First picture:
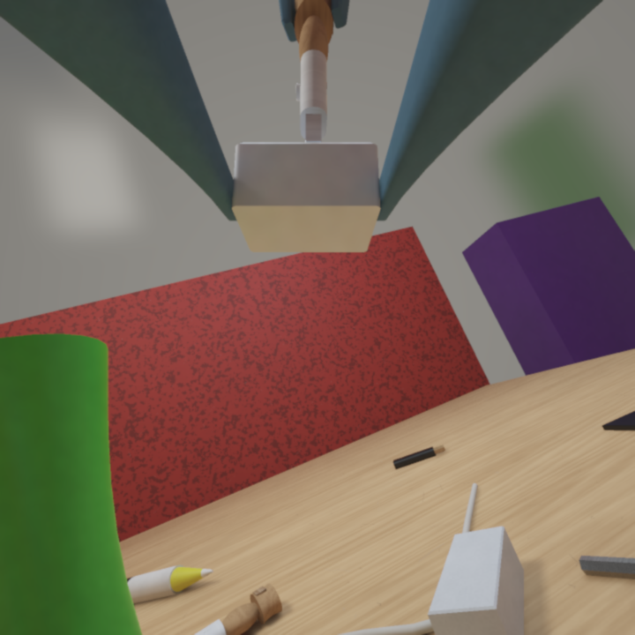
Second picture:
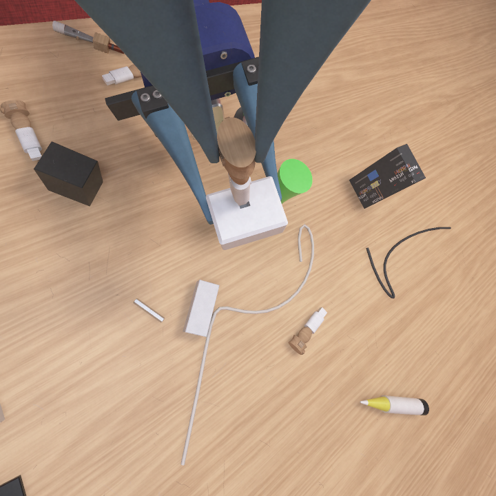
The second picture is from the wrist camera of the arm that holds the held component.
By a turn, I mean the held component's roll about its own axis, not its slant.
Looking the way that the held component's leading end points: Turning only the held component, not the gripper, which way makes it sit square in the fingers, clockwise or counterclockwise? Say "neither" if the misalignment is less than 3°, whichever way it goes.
clockwise
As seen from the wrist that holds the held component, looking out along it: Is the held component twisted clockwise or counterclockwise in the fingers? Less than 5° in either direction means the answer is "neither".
counterclockwise
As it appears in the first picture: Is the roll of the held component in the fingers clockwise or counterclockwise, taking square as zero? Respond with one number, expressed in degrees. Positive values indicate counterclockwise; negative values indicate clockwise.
-18.0
